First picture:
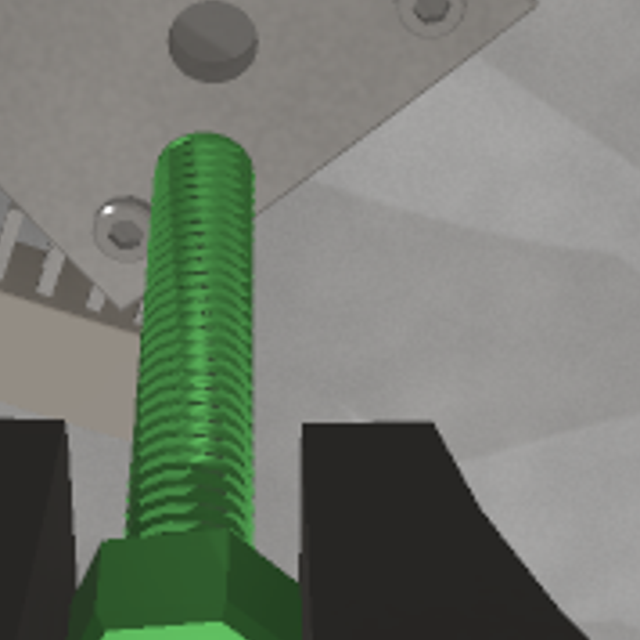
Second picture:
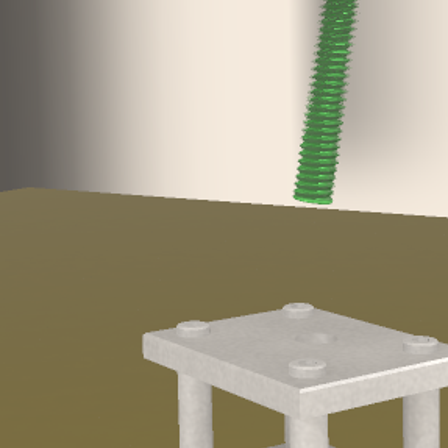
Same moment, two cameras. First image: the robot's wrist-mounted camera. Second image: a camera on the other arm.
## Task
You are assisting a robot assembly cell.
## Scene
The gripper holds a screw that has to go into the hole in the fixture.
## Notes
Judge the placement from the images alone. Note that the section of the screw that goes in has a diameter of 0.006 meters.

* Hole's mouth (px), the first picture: (212, 42)
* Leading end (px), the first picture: (204, 170)
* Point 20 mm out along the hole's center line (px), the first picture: (204, 171)
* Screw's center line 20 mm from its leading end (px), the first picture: (194, 402)
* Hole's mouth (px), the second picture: (315, 338)
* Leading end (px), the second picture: (312, 200)
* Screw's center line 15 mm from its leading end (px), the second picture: (327, 96)
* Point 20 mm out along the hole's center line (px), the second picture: (313, 201)
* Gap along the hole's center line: 20.1 mm
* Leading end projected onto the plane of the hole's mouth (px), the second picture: (315, 338)
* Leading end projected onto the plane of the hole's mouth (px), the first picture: (213, 40)

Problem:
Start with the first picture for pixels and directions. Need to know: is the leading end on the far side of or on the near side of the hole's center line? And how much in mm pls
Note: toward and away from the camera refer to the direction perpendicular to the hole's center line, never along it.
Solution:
0.1 mm to the near side

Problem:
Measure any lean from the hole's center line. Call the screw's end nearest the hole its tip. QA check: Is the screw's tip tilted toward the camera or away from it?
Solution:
The tip is tilted 8.9° toward the camera.

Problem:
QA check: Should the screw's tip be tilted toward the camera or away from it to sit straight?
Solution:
The tip should be tilted 8.9° away from the camera.
